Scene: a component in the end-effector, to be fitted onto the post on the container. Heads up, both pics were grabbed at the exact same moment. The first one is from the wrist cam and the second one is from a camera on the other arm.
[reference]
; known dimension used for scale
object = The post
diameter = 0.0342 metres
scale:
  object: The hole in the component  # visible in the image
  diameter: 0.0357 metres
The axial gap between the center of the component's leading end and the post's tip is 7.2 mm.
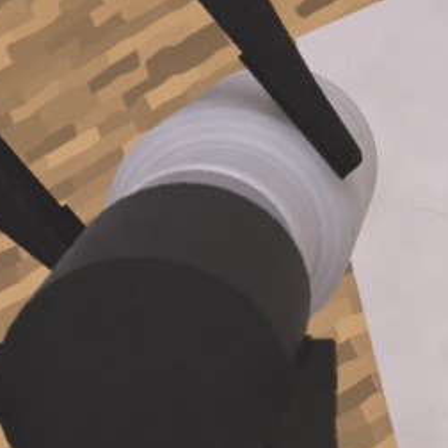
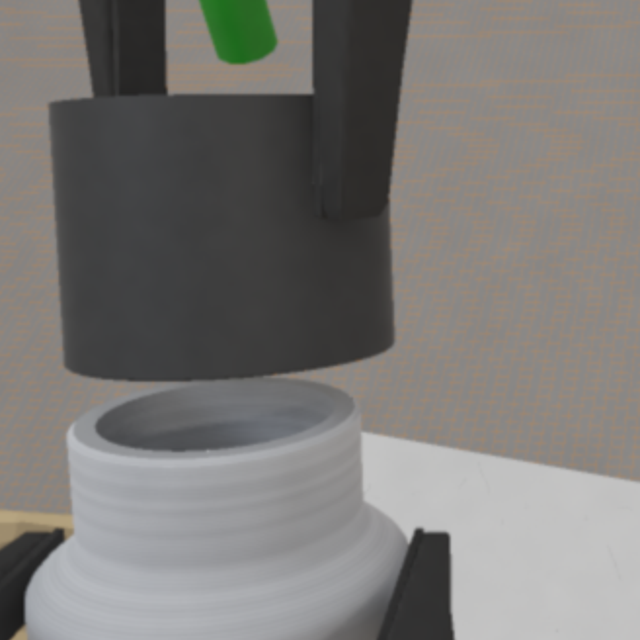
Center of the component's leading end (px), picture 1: (189, 297)
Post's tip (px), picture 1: (201, 265)
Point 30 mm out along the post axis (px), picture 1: (144, 339)
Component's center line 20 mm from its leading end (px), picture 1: (162, 356)
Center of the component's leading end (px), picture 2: (235, 352)
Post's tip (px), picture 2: (218, 413)
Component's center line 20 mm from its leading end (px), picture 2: (227, 189)
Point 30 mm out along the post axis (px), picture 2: (205, 169)
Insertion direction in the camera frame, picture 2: [0.00, 0.99, 0.16]
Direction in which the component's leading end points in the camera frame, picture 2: [0.02, 1.00, 0.08]
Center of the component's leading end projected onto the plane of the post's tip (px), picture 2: (238, 408)
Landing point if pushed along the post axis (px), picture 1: (200, 281)
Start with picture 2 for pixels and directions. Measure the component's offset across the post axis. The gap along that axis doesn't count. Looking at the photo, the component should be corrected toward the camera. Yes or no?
Yes
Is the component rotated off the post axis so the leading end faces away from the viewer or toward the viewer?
Toward
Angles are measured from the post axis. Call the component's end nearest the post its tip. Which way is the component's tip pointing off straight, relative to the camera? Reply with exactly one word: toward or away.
toward
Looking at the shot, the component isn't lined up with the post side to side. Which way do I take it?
Left
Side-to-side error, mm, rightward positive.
2.4 mm
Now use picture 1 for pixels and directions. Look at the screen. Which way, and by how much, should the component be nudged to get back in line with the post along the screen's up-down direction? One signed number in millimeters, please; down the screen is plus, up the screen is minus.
-2.8 mm
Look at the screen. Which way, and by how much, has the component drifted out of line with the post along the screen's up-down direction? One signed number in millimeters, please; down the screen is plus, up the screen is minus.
+2.8 mm
